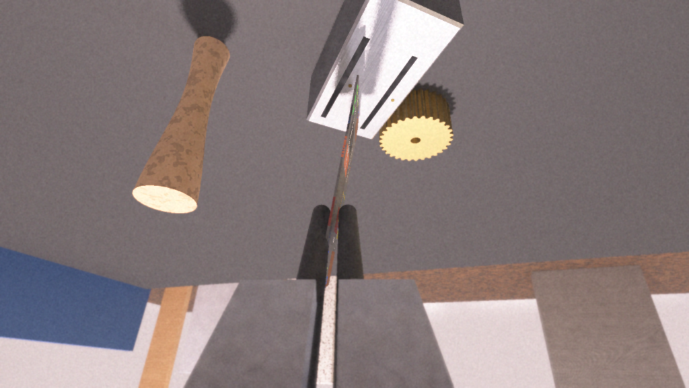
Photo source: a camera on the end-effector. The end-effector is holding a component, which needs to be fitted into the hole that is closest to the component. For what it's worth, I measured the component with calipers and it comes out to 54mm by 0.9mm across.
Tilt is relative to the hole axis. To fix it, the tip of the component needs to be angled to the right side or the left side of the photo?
It needs to be angled to the left side.
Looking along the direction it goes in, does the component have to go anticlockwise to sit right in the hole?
No
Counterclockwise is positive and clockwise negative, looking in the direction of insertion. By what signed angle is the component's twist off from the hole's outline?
+23°
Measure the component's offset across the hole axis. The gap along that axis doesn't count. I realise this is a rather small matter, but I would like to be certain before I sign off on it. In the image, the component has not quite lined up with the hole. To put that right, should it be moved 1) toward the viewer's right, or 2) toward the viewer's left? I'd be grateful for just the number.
2
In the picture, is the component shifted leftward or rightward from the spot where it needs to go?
It's shifted rightward.
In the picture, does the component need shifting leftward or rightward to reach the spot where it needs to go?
It needs shifting leftward.
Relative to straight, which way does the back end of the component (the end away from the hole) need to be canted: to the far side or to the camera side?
Camera side
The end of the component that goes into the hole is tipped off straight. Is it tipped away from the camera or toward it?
toward
